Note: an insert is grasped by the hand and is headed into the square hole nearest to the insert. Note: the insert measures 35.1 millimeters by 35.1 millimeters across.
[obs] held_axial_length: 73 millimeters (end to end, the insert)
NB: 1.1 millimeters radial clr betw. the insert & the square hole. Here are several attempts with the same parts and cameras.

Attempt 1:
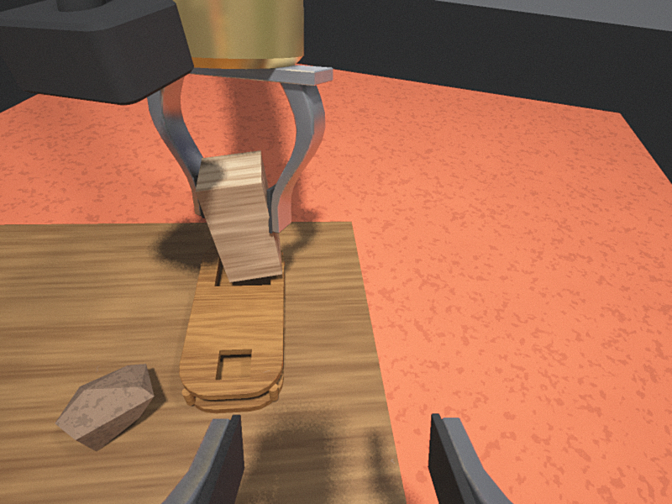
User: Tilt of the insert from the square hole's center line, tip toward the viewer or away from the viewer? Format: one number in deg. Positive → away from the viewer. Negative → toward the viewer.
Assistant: -2
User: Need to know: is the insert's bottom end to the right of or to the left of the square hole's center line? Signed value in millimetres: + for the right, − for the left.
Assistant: +8
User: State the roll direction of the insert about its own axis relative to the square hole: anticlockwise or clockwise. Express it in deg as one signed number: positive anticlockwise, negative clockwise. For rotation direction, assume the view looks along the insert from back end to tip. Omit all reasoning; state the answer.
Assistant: +4
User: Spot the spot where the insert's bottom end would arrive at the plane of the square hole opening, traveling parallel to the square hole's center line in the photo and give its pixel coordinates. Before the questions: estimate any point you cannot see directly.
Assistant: (256, 265)
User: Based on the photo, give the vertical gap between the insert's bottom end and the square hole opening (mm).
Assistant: 6

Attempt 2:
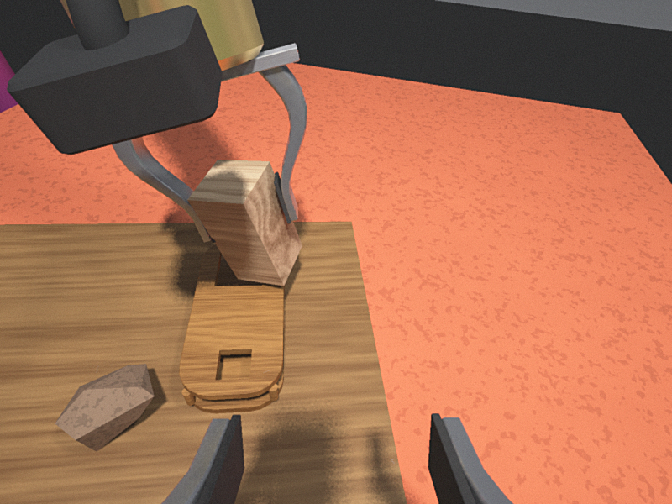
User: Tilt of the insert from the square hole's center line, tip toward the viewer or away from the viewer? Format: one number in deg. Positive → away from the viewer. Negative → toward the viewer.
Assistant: +1
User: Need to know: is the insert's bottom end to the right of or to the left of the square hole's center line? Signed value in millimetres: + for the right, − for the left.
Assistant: +18
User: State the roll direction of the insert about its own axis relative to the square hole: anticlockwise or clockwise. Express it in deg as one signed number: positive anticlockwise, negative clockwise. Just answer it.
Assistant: -22
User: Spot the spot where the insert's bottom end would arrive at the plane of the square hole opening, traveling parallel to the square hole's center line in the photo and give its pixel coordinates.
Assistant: (271, 269)
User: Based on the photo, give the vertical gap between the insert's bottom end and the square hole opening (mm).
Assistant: 7

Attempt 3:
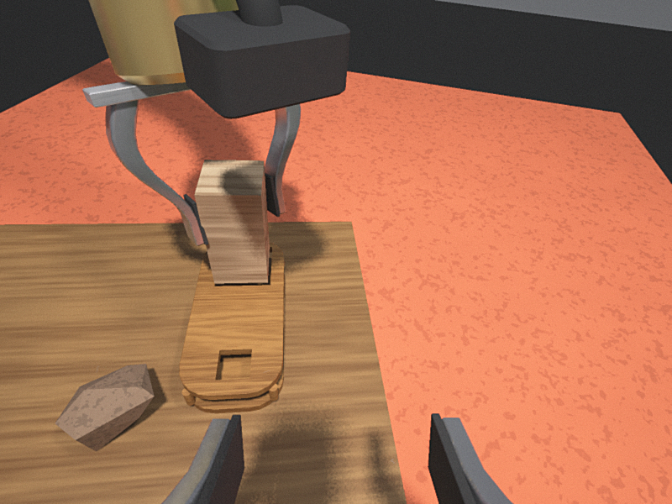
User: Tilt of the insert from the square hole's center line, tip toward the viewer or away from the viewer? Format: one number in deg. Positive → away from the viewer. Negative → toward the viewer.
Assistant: 0
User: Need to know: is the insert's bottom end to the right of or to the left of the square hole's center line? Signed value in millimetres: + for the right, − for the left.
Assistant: -1
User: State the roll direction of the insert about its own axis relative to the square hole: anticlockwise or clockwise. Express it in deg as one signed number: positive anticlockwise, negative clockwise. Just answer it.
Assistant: 0
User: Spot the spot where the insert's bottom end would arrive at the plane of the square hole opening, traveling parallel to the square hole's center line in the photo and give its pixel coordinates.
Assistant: (243, 265)
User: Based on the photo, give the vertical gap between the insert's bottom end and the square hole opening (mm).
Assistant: 2

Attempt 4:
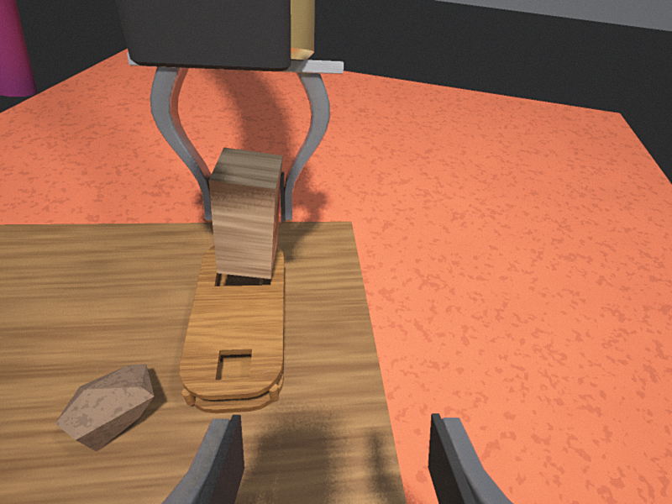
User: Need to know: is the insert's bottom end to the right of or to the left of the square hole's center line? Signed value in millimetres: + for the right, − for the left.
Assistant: +3
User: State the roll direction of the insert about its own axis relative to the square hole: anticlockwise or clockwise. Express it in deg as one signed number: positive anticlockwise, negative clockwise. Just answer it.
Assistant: -6
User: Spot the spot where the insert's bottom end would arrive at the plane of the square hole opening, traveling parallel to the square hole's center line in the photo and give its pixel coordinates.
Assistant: (249, 265)
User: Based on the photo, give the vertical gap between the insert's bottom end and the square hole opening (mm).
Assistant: 8

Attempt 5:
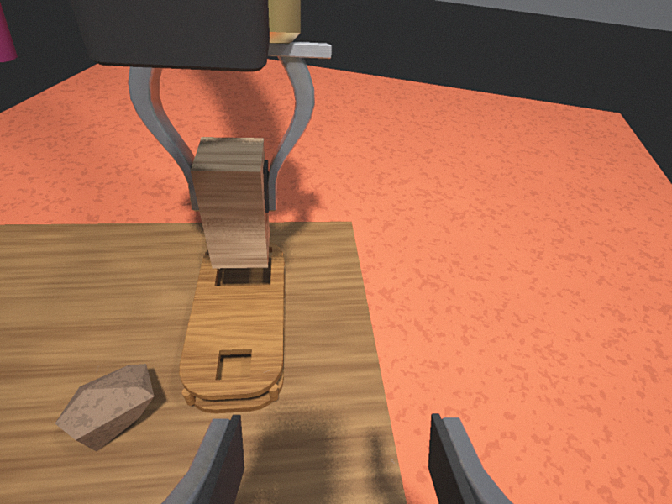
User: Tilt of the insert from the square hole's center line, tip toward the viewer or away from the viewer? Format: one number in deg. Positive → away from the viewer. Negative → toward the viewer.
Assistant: 0
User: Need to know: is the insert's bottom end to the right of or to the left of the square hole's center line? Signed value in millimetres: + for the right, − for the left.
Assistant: 0
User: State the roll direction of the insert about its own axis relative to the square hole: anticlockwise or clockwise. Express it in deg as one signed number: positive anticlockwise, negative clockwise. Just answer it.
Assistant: 0
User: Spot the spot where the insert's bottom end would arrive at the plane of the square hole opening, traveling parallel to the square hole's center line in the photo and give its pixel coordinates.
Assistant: (244, 265)
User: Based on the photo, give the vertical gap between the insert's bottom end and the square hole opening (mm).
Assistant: 17

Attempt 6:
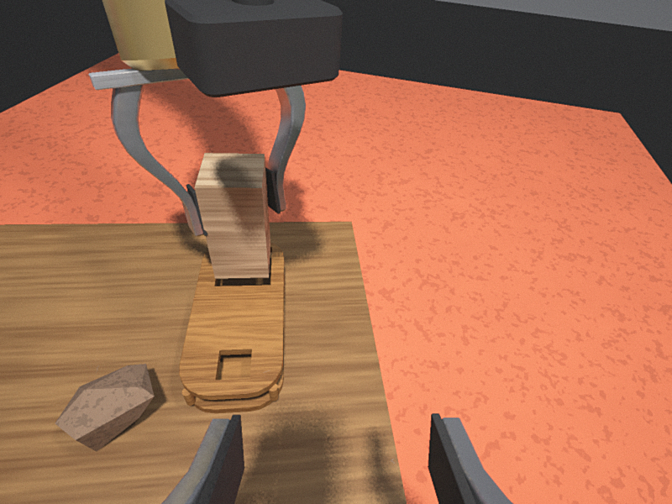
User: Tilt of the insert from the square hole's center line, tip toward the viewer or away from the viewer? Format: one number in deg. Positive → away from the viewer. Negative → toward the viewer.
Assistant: 0
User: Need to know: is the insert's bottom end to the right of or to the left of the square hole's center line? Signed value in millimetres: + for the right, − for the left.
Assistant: 0
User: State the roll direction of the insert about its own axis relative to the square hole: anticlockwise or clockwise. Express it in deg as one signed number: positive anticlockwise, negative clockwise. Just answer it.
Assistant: 0
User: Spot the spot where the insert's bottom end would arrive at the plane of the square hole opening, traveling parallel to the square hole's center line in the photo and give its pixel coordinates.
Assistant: (245, 264)
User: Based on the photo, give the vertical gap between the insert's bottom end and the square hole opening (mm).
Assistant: 6

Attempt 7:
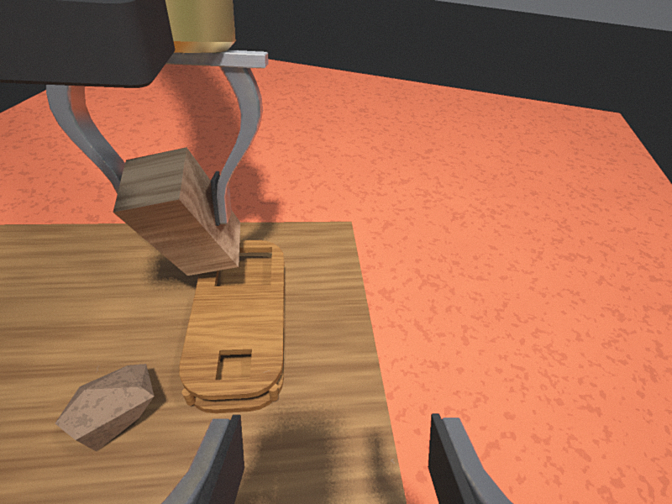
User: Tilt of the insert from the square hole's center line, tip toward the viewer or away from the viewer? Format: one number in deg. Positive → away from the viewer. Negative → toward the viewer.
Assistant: +11
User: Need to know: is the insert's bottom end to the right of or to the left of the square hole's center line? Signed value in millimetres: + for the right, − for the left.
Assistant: -18
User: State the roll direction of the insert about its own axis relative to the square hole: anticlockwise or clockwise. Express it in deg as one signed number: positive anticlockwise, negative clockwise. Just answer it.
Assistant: -1
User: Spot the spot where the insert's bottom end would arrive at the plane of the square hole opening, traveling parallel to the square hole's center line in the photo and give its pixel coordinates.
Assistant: (218, 265)
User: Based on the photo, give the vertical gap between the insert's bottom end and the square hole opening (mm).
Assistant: 17

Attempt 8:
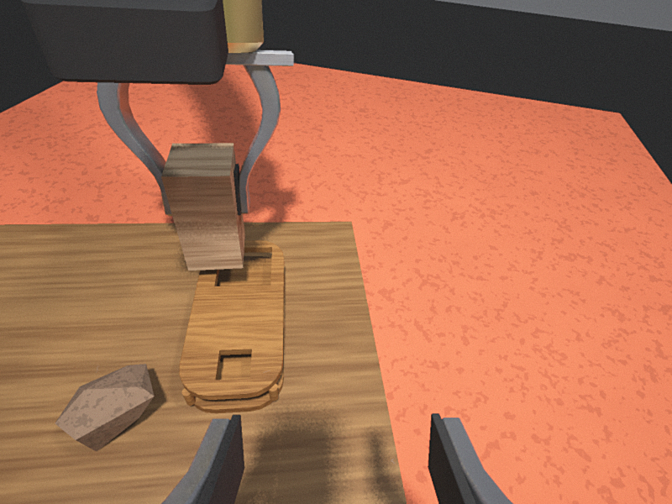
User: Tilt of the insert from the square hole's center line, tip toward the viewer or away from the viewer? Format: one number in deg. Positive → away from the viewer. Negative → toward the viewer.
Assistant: 0
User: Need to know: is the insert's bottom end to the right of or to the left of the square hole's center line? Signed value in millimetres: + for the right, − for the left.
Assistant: -16
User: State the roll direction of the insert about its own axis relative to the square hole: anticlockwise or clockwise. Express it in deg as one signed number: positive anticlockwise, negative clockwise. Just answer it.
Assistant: +2
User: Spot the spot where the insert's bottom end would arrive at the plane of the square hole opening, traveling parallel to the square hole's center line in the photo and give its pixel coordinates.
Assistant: (220, 260)
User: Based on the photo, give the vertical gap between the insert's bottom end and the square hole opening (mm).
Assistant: 10
